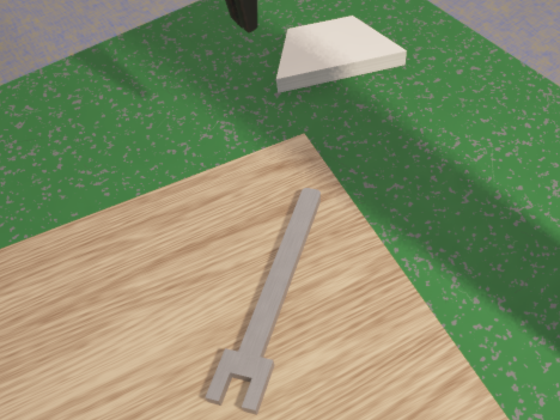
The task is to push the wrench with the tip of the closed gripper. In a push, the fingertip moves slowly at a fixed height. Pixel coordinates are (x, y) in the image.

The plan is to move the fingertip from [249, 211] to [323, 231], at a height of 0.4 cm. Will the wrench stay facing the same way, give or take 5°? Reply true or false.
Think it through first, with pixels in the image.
In the image, it goes mostly right.
The center of mass is at [273, 296].
The push's line passes above the center of mass.
Pushing right, above the center of mass, turns it clockwise.
Answer: false
